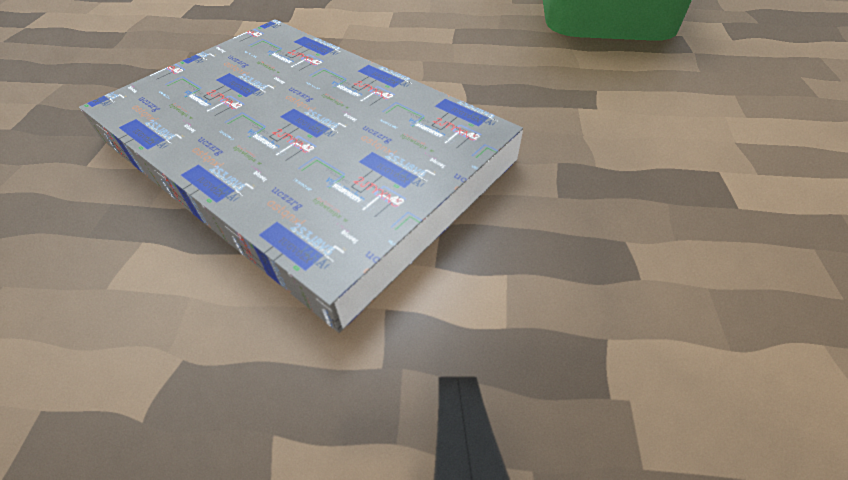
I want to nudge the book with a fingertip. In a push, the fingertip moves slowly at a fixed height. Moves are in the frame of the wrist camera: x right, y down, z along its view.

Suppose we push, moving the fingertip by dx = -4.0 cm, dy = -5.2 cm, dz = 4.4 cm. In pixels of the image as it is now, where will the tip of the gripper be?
(356, 229)

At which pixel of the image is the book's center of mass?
(298, 133)

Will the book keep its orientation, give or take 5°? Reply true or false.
true
